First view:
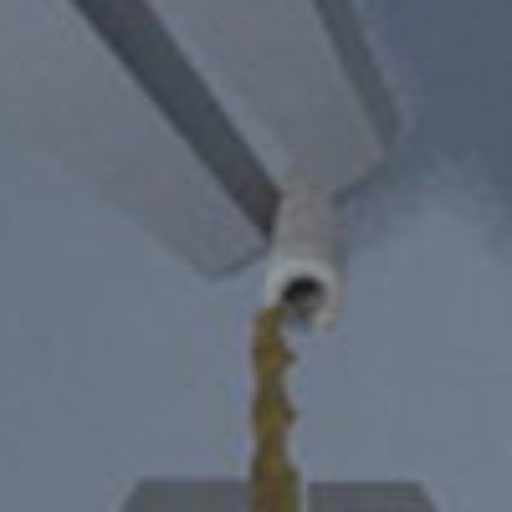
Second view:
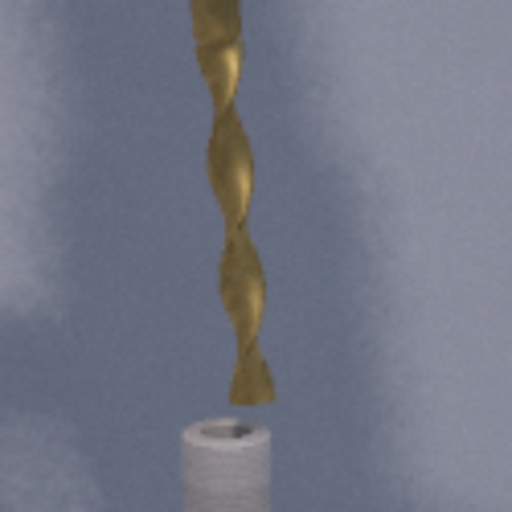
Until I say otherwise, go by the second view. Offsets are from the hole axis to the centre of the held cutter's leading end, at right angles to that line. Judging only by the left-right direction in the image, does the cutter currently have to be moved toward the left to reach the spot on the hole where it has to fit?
Yes
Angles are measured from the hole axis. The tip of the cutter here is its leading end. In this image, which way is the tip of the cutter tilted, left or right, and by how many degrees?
Right, 5.1 degrees
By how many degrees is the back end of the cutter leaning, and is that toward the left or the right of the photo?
5.1°, toward the left.
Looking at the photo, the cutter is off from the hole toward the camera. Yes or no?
Yes
